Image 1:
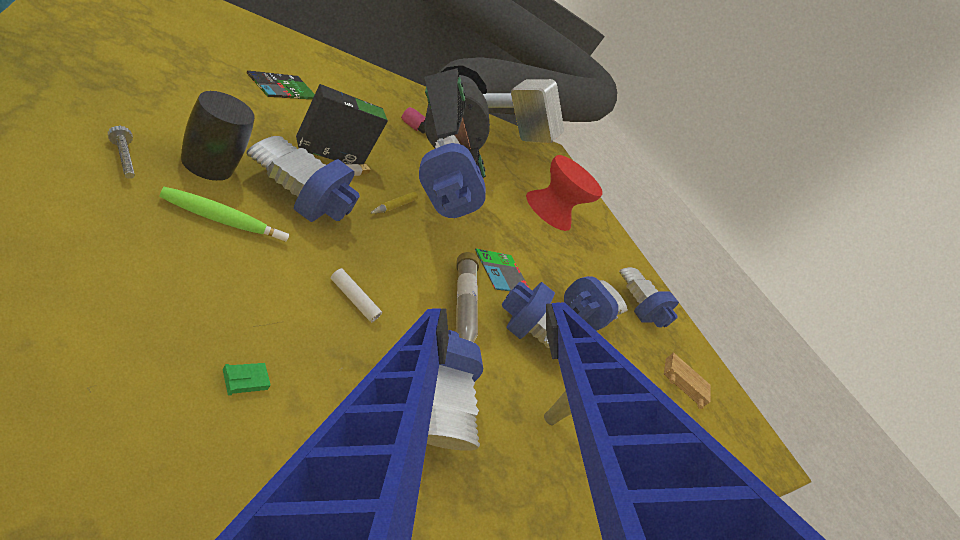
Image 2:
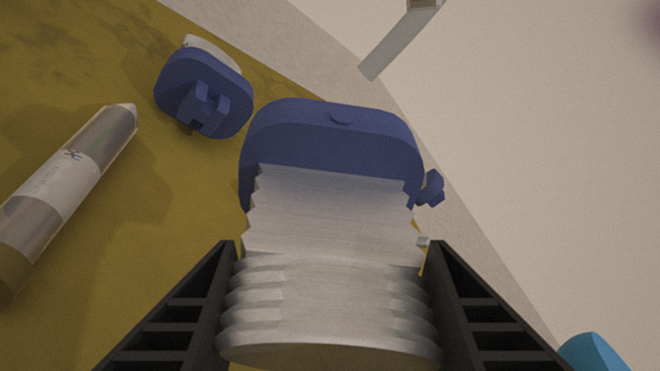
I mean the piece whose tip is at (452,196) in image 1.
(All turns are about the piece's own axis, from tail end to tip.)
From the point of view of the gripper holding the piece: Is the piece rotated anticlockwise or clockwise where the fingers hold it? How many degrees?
clockwise, 9°

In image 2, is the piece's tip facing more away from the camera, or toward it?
away

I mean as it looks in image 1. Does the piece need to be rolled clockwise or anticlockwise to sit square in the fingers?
clockwise
